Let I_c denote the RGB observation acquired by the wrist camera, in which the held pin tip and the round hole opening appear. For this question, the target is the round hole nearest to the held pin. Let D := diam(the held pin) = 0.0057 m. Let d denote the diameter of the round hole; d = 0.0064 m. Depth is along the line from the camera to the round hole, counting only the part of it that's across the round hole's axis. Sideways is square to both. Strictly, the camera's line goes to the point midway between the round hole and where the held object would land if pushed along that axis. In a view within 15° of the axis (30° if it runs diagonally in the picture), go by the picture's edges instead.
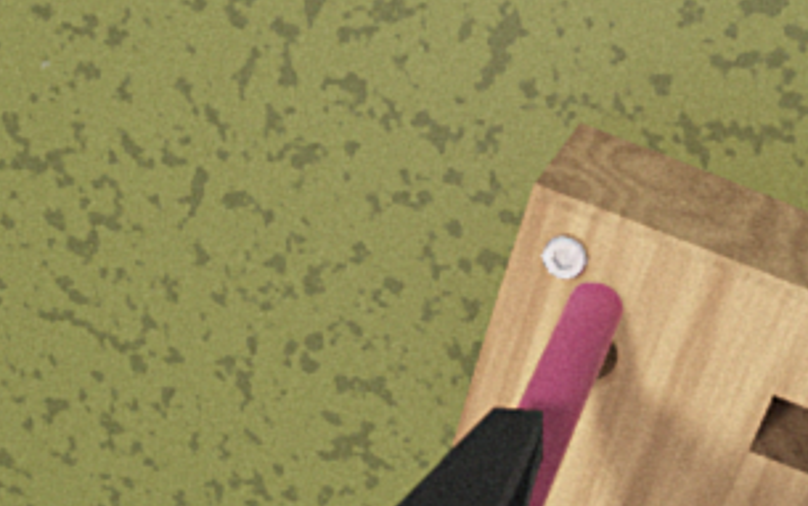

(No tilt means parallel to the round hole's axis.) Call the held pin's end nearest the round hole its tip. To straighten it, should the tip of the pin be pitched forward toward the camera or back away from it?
The tip should be pitched back away from the camera.

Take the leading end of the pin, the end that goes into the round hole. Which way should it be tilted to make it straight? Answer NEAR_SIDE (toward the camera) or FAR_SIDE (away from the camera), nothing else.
FAR_SIDE

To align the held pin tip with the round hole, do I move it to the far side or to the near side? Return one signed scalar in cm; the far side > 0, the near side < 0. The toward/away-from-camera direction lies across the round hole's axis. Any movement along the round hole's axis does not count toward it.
0.63

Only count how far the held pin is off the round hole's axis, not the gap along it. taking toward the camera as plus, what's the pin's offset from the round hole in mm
+6.3 mm
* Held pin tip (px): (596, 303)
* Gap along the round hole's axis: 0.05 cm
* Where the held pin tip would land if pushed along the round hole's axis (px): (597, 301)
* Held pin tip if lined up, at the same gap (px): (585, 358)
